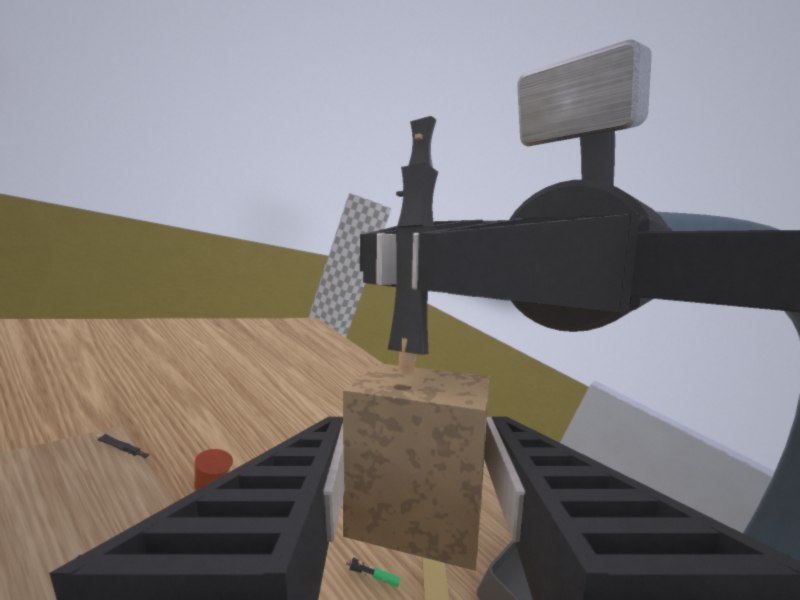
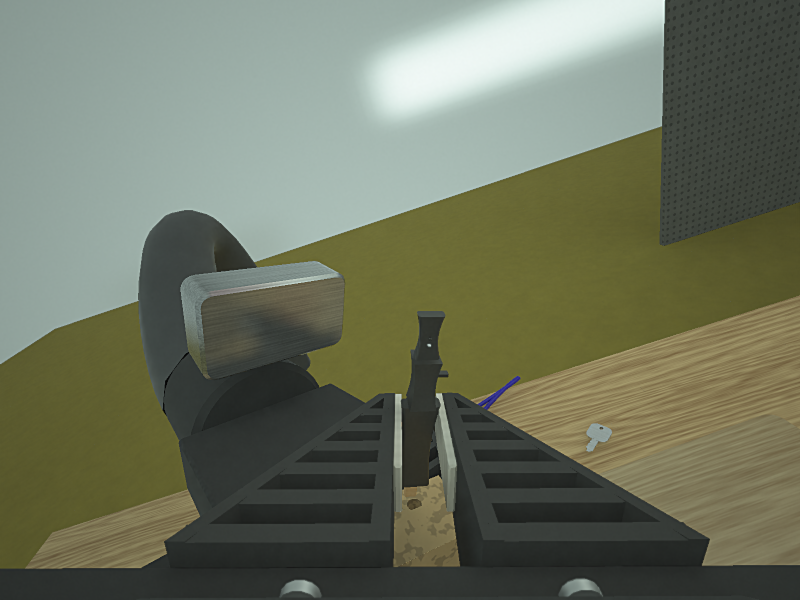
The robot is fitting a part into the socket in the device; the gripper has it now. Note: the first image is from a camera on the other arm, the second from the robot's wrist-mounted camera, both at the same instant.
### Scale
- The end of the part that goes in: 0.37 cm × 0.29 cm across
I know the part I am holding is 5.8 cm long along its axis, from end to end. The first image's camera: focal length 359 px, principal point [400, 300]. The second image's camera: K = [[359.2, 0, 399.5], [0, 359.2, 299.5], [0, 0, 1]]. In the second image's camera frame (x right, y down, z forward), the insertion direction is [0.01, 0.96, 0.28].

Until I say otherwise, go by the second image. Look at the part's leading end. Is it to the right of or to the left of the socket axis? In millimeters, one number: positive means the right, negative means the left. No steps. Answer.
-1
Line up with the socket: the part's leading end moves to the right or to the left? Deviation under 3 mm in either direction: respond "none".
none
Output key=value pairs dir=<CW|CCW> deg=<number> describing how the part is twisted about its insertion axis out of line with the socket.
dir=CW deg=18.3
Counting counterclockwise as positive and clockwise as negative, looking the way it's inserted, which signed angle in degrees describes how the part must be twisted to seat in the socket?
18.3°
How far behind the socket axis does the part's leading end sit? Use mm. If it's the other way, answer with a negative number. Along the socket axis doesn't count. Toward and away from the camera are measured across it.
0
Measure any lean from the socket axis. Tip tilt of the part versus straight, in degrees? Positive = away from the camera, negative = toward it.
+8.5°
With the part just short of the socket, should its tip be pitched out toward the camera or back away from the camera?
Out toward the camera
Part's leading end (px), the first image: [406, 373]
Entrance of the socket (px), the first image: [402, 386]
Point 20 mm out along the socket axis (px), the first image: [404, 301]
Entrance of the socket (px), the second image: [414, 504]
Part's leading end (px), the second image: [409, 493]
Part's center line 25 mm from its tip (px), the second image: [417, 427]
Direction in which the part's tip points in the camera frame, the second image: [-0.07, 0.90, 0.42]
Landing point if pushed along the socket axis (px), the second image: [409, 503]
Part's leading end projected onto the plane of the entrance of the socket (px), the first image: [405, 388]
